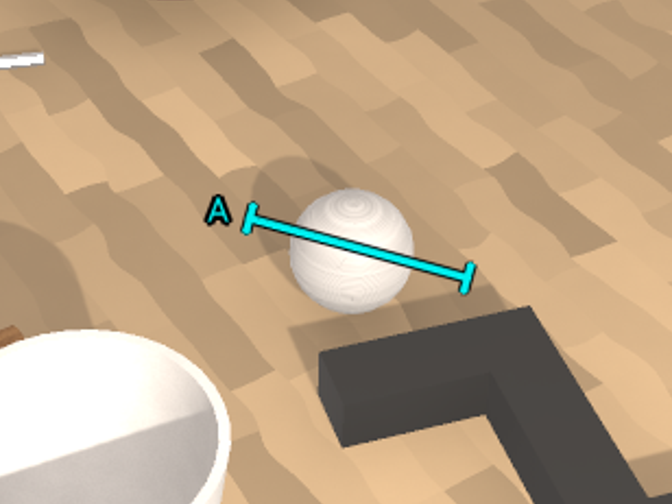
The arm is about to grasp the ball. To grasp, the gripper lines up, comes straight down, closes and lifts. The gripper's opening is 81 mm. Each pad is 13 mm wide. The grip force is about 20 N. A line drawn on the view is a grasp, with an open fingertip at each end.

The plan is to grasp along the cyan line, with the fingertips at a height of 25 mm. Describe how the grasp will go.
It's held firmly, and lifts cleanly.
